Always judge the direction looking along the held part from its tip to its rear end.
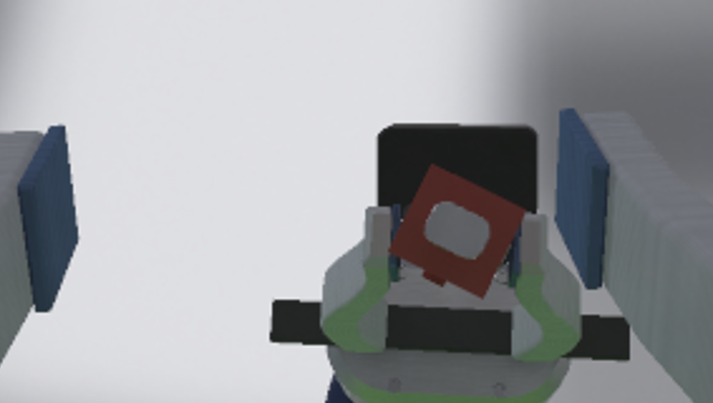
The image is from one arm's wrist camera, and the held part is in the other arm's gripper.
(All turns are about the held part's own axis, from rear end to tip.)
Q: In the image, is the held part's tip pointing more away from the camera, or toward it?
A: Toward

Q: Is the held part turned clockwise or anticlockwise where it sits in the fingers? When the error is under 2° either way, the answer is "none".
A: Clockwise
